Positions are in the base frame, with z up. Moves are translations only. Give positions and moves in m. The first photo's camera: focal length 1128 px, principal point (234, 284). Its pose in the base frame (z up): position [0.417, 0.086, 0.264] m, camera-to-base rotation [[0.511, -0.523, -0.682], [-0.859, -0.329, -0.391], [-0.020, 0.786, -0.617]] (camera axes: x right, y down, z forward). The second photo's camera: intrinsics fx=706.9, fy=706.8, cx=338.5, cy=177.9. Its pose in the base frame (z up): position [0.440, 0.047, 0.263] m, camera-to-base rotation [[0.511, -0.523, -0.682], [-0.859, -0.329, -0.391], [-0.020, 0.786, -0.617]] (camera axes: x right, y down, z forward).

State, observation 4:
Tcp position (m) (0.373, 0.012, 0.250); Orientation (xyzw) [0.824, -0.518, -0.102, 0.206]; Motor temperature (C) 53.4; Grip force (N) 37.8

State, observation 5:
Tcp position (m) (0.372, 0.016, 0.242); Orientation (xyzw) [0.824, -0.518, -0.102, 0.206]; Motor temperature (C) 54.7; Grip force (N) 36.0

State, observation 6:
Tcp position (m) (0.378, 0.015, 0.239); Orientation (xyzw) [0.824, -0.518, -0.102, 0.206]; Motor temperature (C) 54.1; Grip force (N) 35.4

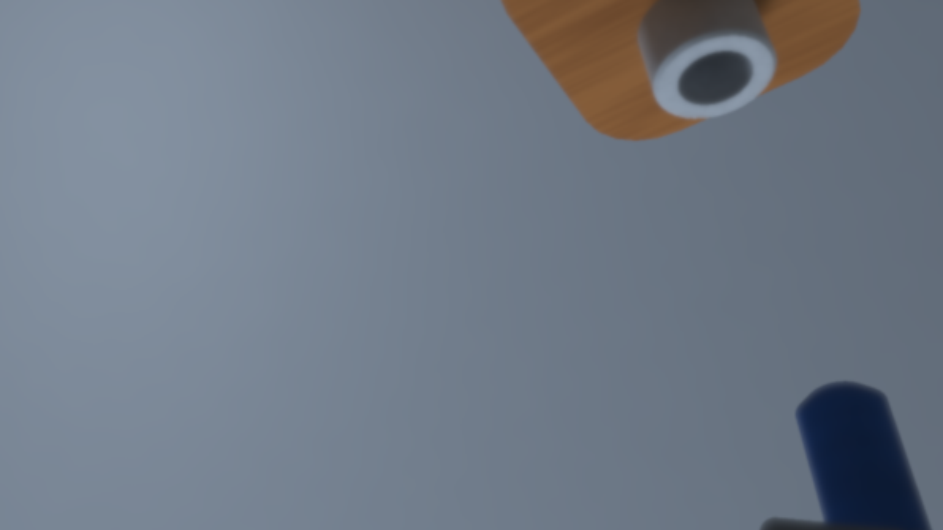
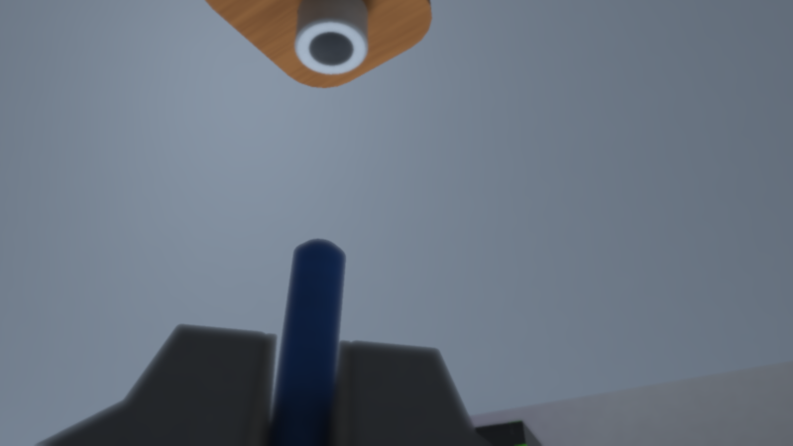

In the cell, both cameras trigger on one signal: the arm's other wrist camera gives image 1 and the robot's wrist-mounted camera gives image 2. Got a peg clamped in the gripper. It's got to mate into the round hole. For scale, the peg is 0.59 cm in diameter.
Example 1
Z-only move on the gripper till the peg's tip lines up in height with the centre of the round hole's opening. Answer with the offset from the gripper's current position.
(0.000, 0.000, -0.035)
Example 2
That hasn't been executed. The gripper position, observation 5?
(0.372, 0.016, 0.242)
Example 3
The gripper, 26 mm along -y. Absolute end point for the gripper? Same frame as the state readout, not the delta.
(0.378, -0.011, 0.239)
